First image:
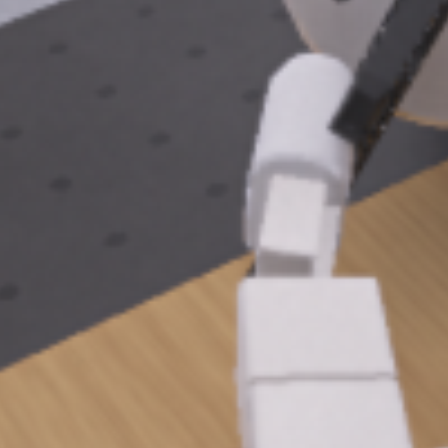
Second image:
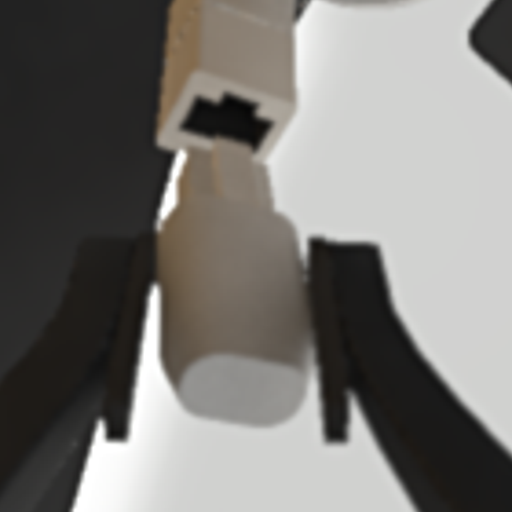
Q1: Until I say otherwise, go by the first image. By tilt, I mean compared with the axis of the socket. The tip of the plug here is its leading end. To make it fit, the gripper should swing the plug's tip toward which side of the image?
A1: Right
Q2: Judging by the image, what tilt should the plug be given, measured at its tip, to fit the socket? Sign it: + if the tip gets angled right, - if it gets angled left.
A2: 11°
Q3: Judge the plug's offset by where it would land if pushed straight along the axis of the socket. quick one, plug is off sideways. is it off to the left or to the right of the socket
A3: to the left
